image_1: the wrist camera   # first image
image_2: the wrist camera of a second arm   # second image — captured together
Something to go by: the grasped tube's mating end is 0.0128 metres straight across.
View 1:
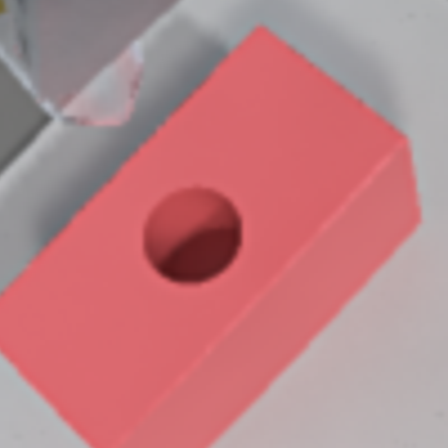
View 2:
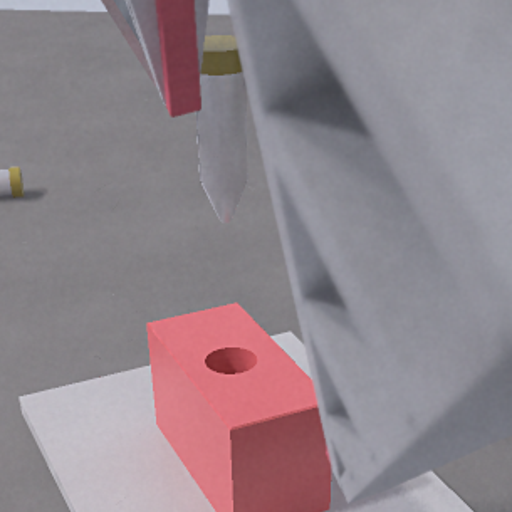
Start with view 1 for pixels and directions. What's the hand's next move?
Shift the grasped tube 1.5 mm left. Then push it straight in.

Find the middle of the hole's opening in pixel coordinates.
(192, 235)

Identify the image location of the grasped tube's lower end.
(117, 113)

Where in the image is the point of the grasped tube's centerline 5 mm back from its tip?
(105, 96)

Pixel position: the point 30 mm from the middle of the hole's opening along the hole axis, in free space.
(139, 163)

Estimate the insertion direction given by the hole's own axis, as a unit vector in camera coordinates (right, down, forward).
[0.37, 0.28, 0.89]

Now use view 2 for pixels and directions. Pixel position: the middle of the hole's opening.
(231, 360)

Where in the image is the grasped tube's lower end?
(225, 220)

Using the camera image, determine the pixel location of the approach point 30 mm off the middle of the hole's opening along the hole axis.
(227, 267)

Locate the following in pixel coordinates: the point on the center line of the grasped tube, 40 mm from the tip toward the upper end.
(219, 63)

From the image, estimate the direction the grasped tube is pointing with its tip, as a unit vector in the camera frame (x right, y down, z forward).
[0.02, 0.78, 0.63]

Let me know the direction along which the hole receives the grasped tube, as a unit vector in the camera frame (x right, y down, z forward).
[0.01, 0.78, 0.63]

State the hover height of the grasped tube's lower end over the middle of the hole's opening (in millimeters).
44.6 mm

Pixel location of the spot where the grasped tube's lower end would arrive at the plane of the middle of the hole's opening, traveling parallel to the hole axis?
(231, 363)

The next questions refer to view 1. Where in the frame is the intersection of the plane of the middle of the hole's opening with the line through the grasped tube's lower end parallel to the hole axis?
(201, 230)
